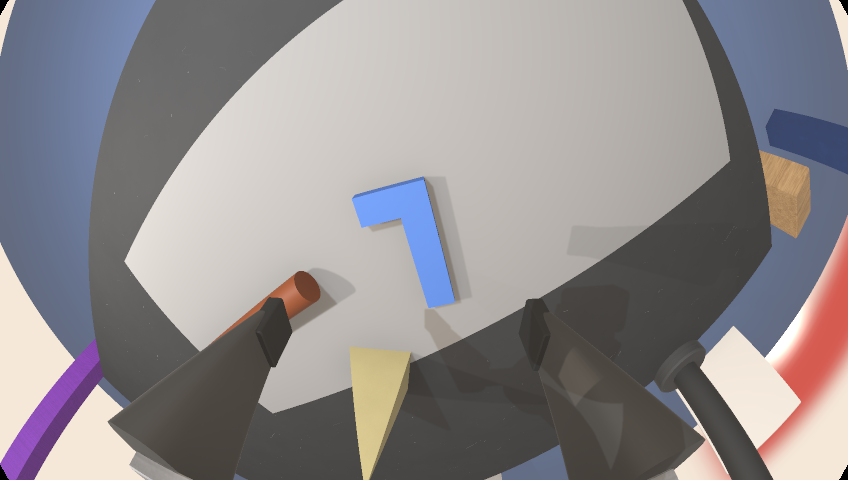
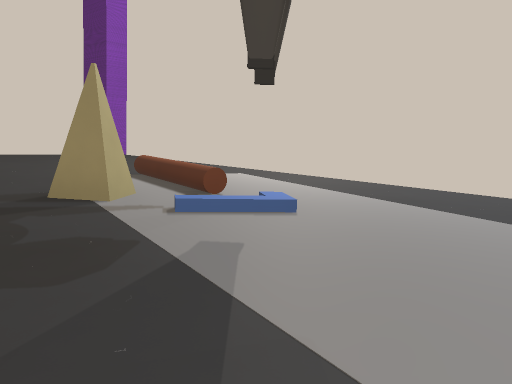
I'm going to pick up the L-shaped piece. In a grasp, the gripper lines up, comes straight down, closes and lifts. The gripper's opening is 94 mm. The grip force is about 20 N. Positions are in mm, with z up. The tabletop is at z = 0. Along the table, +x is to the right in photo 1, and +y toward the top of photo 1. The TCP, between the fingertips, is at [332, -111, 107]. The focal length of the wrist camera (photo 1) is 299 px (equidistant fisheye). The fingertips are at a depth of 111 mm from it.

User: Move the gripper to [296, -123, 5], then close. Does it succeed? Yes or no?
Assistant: No
